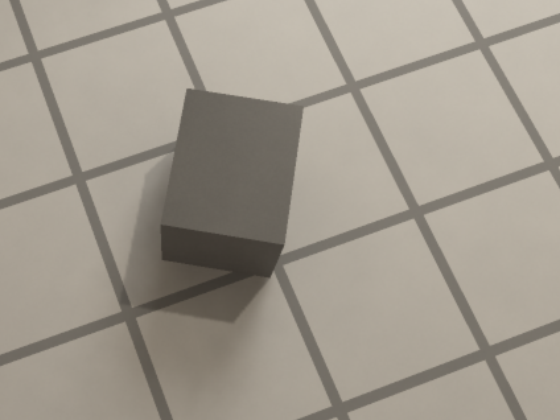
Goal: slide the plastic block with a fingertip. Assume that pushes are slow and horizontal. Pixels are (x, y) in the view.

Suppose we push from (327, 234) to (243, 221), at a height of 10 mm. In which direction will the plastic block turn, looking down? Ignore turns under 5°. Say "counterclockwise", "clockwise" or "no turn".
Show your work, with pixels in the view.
In the view, it goes mostly left.
The center of mass is at (229, 186). Projected to the push's height, it's at (228, 195).
The push's line passes below the center of mass.
Pushing left, below the center of mass, turns it clockwise.
Answer: clockwise
